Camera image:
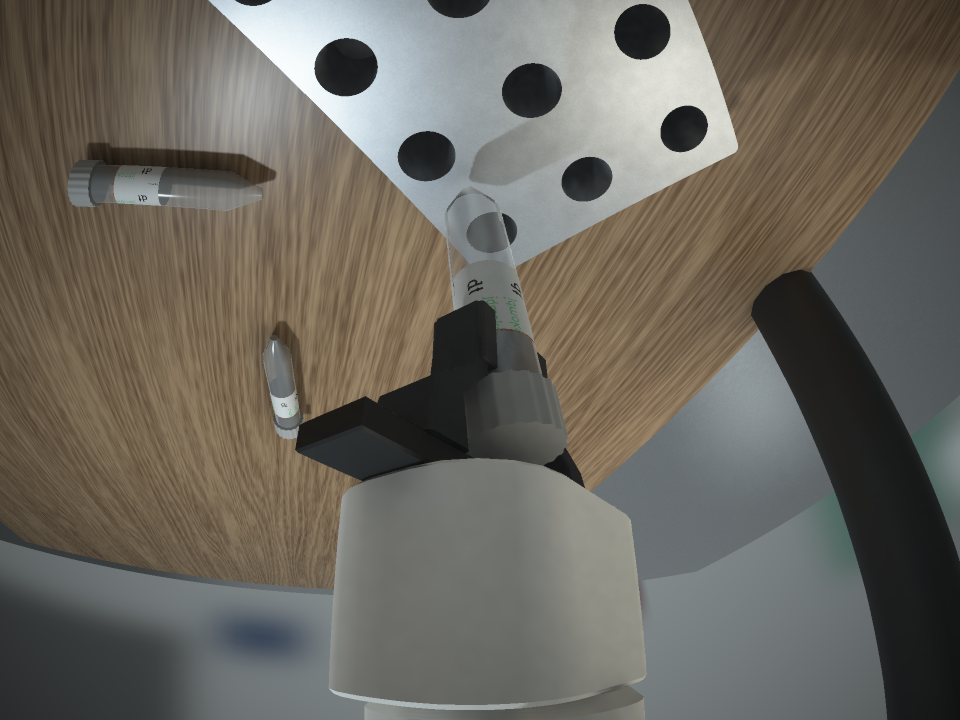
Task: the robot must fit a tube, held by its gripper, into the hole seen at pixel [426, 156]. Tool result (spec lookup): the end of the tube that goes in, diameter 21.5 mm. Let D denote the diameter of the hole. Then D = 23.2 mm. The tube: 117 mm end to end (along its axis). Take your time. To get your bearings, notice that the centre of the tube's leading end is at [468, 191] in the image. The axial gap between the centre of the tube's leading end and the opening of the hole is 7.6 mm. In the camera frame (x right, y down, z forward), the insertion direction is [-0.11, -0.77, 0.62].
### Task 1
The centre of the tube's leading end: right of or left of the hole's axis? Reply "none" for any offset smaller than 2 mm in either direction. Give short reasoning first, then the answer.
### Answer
Tip at [468, 191], hole at [426, 156]
Gap along the axis ≈ 7.6 mm
Pushed straight in, it lands at [466, 181]
Its miss has a component of 36.1 px right
Scale that way ≈ 2.46 px/mm
Offset = 36.1 / 2.46 = 14.7 mm
So: right
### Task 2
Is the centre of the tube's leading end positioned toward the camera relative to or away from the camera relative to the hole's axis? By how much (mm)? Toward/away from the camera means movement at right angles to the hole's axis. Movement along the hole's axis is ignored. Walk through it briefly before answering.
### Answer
Tip at [468, 191], hole at [426, 156]
Gap along the axis ≈ 7.6 mm
Pushed straight in, it lands at [466, 181]
Its miss has a component of 29.9 px away from the camera
Scale that way ≈ 2.09 px/mm
Offset = 29.9 / 2.09 = 14.3 mm
So: away, 14.3 mm
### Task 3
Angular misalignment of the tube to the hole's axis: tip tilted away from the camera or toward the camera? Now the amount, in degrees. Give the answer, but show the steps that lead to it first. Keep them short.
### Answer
If it were straight, the tube would be seen about 32° from end-on
It's seen about 32° from end-on
Its tail end leans 32 - 32 = 0°
So: 0 deg
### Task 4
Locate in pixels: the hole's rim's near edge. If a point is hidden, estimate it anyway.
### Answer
[422, 131]
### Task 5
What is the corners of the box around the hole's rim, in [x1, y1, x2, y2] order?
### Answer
[397, 131, 455, 181]
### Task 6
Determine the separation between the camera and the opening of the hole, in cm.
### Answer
20.3 cm
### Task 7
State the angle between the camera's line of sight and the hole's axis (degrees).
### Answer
27 deg
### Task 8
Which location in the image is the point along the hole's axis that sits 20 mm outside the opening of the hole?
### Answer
[428, 181]
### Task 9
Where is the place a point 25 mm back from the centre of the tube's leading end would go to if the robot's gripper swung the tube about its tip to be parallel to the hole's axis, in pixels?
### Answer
[474, 226]
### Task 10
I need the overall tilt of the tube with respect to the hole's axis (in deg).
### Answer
0 deg
